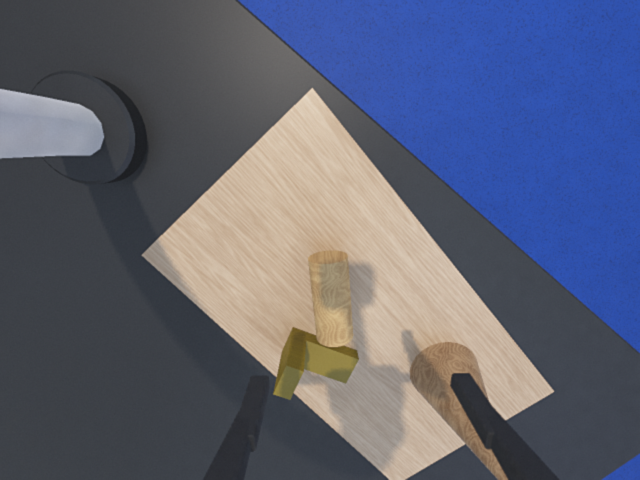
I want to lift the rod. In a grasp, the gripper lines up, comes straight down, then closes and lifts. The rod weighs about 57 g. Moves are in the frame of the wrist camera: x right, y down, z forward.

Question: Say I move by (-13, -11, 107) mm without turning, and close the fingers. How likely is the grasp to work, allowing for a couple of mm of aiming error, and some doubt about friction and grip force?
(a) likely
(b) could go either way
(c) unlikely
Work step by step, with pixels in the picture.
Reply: Open fingertips: (275, 311) and (382, 310)
Their height above the table: 41 mm
Way in: clear.
Between the pads: nothing. They close 3 mm short of it.
Answer: c
